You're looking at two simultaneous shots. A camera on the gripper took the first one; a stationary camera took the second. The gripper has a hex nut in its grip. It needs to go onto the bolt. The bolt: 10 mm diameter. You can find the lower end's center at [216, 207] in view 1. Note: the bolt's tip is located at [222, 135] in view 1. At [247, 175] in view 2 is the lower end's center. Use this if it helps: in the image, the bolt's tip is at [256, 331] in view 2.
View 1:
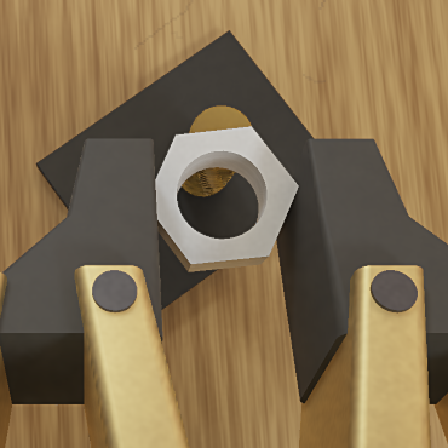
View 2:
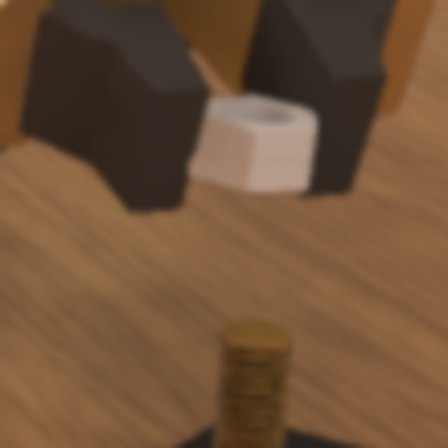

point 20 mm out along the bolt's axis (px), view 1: [246, 94]
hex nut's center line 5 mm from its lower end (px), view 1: [219, 200]
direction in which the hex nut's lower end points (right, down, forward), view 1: [0.08, 0.18, 0.98]
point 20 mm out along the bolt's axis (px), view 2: [267, 187]
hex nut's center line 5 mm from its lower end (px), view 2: [252, 138]
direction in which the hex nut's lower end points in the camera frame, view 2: [-0.10, 0.87, 0.49]
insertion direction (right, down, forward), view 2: [-0.02, 0.86, 0.51]
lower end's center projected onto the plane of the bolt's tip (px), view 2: [239, 293]
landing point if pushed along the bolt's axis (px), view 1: [199, 228]
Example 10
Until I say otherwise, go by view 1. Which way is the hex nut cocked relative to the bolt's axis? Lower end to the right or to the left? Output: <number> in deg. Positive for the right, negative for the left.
4.4
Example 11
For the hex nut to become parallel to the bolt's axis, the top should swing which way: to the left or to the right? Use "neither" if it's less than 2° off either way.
right
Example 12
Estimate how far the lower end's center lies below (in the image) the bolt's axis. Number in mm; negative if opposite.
14.3
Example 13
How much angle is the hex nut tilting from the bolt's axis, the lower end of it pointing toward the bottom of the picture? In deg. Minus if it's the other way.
0.3
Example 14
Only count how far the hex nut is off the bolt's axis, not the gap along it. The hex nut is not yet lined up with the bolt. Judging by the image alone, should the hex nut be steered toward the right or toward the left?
Toward the right
